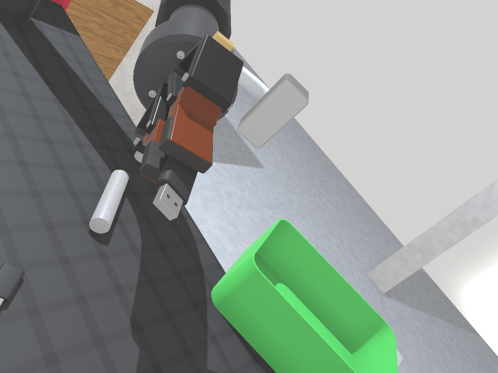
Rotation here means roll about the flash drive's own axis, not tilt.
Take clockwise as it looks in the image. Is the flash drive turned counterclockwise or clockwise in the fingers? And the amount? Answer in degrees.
17 degrees clockwise
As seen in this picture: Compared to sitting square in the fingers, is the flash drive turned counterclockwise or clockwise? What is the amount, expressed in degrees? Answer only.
17 degrees clockwise
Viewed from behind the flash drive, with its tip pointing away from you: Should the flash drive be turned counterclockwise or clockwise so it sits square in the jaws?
Clockwise
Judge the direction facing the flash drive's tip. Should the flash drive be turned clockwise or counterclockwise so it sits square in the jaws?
Counterclockwise
